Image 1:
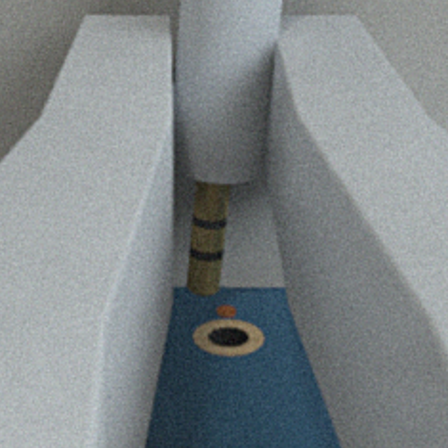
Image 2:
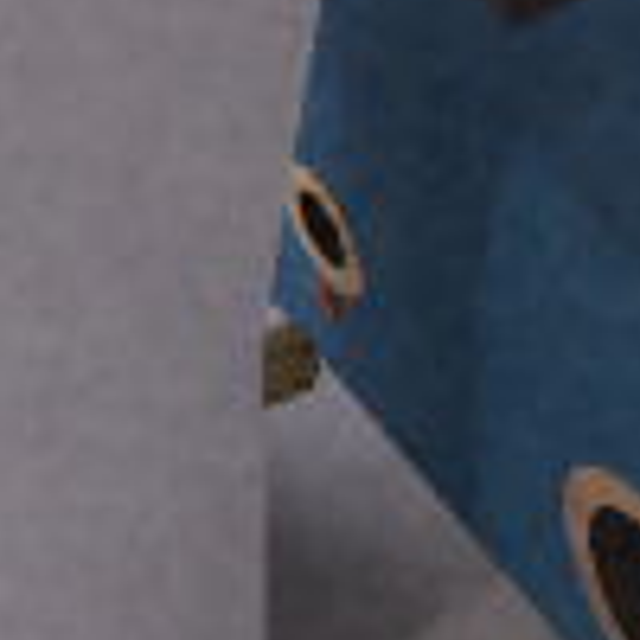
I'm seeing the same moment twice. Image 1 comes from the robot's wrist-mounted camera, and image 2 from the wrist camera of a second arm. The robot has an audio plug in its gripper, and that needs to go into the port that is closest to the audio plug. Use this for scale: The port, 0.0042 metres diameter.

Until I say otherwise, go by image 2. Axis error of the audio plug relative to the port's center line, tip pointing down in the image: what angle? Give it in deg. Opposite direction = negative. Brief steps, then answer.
Tip at (307, 350)
10 mm back along its center line: (116, 433)
If it were straight, that would be at (124, 443)
The difference has a component of 12.2 px up in the image
At about 21.39 px/mm, that's 12.2 / 21.39 = 0.6 mm
Its rear end leans asin(0.6 / 10) = 3° that way, so its tip points down in the image
So: 3

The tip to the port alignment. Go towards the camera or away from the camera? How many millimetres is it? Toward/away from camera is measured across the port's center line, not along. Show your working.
Image 2: tip at (307, 350), port at (322, 229)
Image 1: tip at (202, 291), port at (228, 337)
Let g be the gap along the axis, d the offset away from image 2's camera, and s the offset downward in image 2
s ≈ 4.8 mm
In image 2 it looks 3.2 mm out along the axis: 0.95 g + 0.31 d = 3.2
In image 1 it looks -2.8 mm across the axis (right is positive): 0.57 d - 0.82 s = -2.8
Solving: g = 2.7 mm, d = 2.0 mm
So: towards, 2.0 mm

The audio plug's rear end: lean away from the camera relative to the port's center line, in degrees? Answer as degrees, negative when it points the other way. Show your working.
Tip at (307, 350)
10 mm back along its center line: (116, 433)
If it were straight, that would be at (124, 443)
The difference has a component of 3.2 px away from the camera
At about 5.62 px/mm, that's 3.2 / 5.62 = 0.6 mm
Its rear end leans asin(0.6 / 10) = 3° that way, so its tip points towards the camera
So: 3

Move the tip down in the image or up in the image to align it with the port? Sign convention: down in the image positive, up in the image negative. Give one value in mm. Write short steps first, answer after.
Tip at (307, 350), port at (322, 229)
Gap along the axis ≈ 2.7 mm
Pushed straight in, it lands at (356, 325)
Its miss has a component of 101.8 px down in the image
Scale that way ≈ 21.08 px/mm
Offset = 101.8 / 21.08 = 4.8 mm
So: -4.8

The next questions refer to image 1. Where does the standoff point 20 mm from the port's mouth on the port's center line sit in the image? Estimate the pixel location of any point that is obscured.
(232, 151)

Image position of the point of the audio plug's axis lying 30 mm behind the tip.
(230, 10)

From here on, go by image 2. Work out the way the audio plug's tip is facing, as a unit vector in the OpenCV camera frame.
[0.85, -0.39, 0.34]

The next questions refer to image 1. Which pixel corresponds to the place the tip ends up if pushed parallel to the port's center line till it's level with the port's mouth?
(202, 314)
